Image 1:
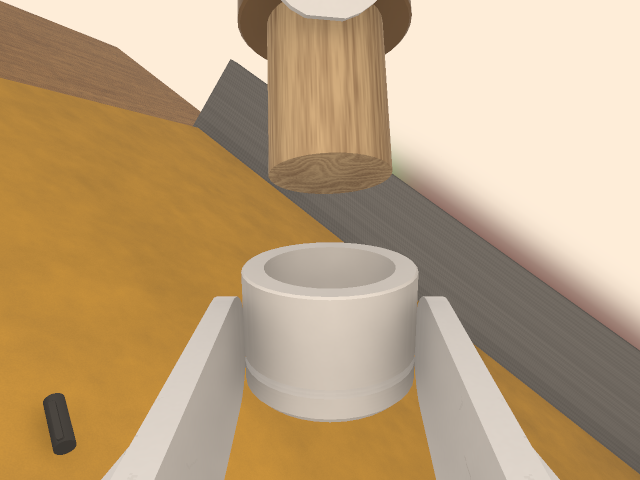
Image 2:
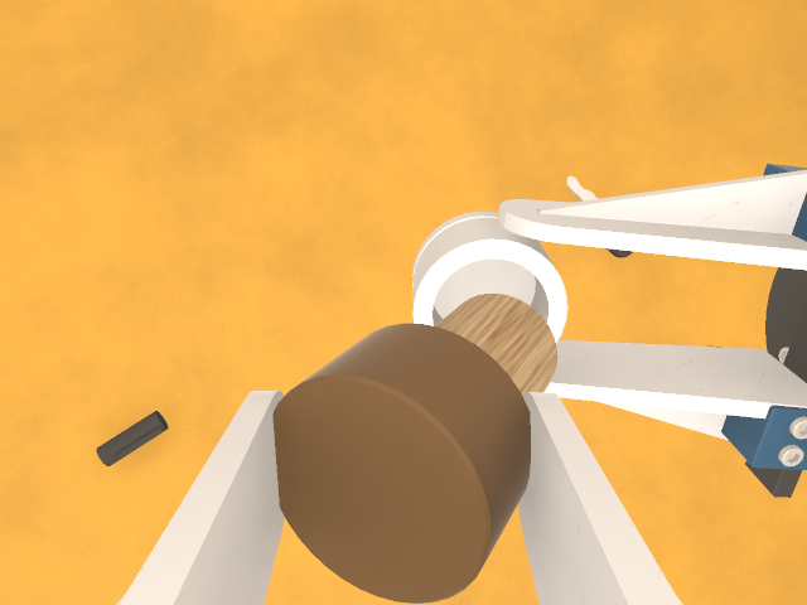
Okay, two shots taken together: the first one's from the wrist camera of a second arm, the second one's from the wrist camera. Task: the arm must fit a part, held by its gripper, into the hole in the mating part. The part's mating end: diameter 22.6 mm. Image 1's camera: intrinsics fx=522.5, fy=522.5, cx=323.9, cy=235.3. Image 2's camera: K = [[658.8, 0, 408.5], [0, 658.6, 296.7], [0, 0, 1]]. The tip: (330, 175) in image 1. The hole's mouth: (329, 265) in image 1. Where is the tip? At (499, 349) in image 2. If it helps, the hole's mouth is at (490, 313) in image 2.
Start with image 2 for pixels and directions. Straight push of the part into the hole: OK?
Not yet. Swing the part's tail end 26° right and 10° away from the camera, pivoting on its tip. Then guide it straight in.
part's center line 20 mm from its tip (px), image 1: (326, 76)
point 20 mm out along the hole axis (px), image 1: (329, 160)
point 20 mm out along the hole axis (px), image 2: (502, 356)
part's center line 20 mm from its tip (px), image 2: (457, 395)
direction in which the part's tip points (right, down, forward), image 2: [0.46, -0.32, 0.83]
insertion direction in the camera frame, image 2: [0.00, -0.38, 0.92]
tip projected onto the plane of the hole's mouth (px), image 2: (489, 312)
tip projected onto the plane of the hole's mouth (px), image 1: (330, 264)
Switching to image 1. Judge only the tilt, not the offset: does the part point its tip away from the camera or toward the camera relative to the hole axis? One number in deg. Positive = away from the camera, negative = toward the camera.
-28
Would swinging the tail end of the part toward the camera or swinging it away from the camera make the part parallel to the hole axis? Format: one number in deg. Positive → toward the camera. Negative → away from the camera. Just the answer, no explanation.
28
